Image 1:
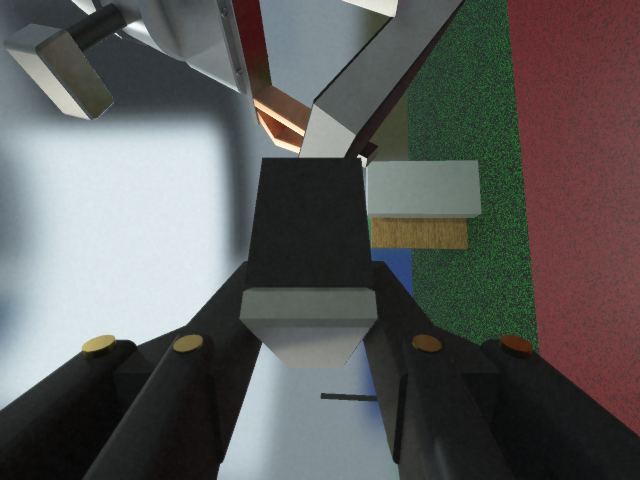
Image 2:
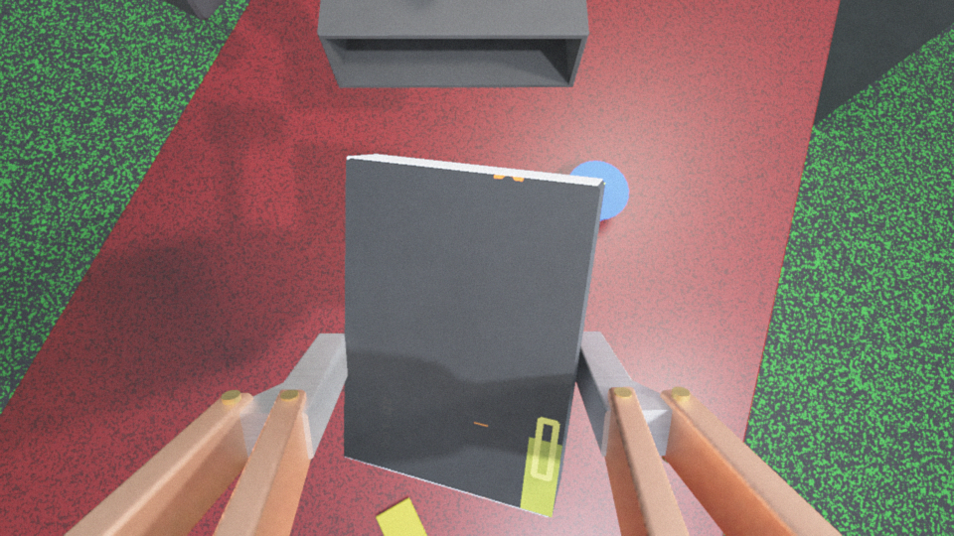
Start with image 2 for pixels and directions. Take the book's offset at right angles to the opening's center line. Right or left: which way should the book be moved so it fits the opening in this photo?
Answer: left

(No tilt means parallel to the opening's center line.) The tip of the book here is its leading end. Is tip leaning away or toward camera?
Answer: toward

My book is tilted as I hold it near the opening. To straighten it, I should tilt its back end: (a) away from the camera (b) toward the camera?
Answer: b

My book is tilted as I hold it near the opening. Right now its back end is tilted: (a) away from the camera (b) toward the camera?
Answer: a

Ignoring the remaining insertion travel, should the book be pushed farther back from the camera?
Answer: Yes.

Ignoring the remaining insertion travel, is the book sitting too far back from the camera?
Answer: No.

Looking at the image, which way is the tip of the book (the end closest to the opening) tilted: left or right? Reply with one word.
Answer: right

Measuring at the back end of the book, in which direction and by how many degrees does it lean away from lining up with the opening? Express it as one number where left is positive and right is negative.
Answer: +4°
